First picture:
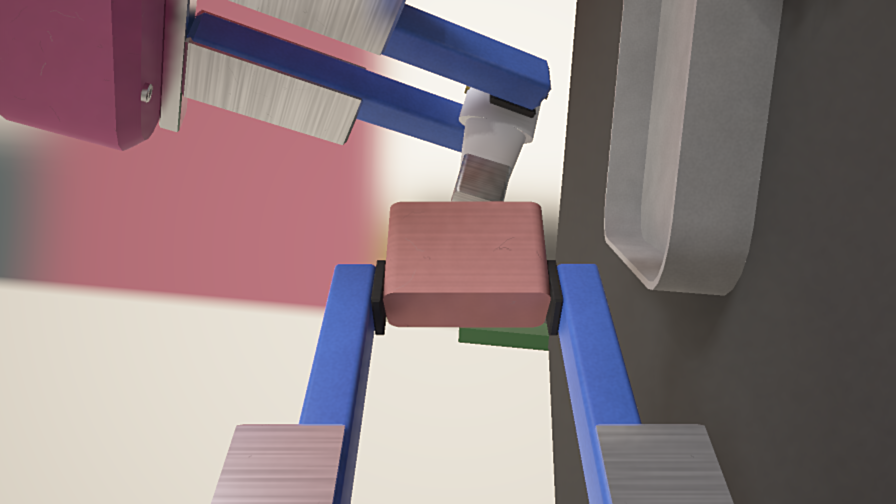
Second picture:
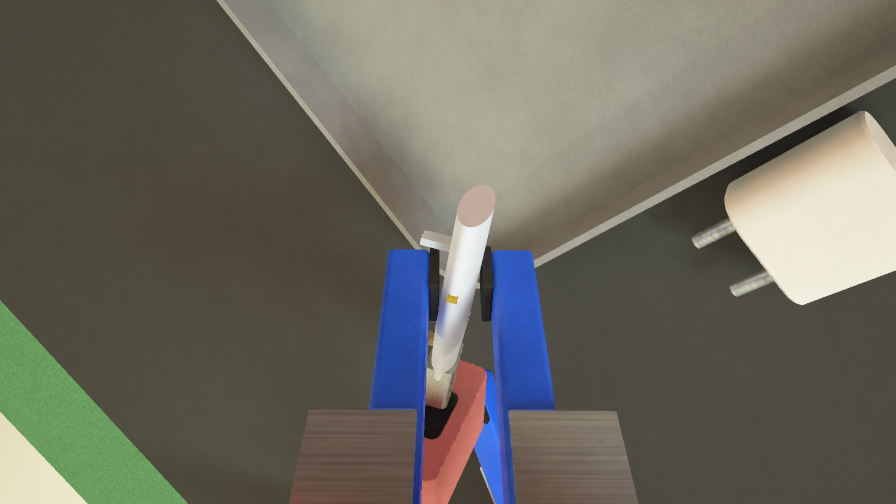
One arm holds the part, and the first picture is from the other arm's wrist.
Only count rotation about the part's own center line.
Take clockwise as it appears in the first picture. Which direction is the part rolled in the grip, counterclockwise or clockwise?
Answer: Counterclockwise
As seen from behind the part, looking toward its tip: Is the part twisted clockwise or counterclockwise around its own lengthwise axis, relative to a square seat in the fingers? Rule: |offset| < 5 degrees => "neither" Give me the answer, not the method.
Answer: Clockwise
